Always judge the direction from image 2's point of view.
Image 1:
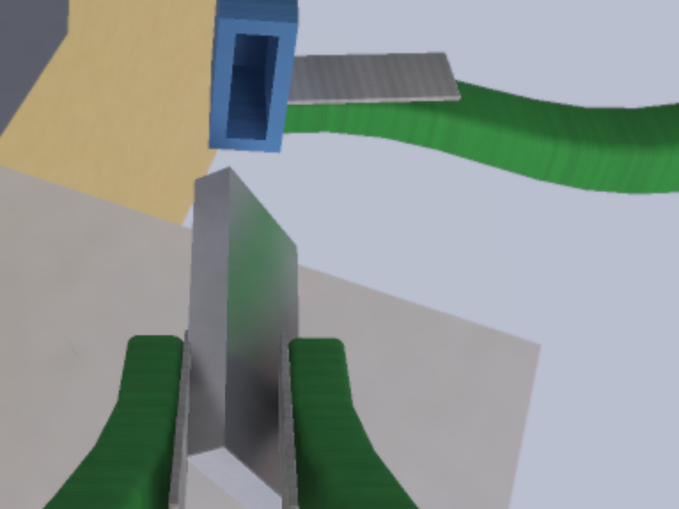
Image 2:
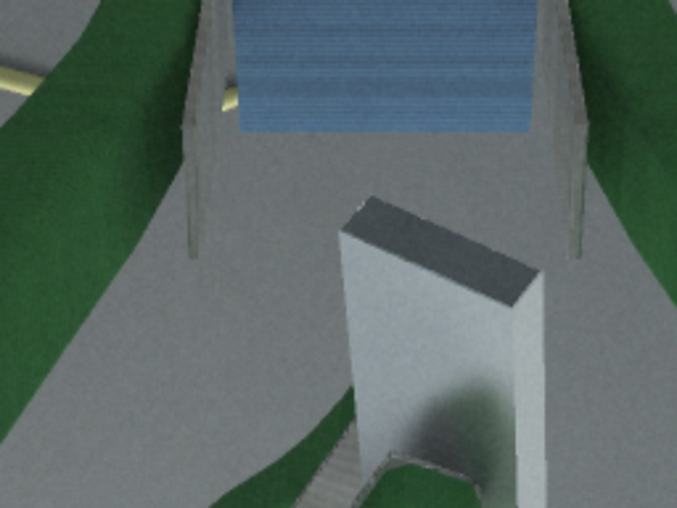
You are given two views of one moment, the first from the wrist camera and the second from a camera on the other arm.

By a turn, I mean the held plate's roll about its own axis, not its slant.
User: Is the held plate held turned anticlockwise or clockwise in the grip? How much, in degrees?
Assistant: 30.1 degrees clockwise
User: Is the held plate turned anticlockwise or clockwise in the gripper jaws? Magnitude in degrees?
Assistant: 30.1 degrees clockwise
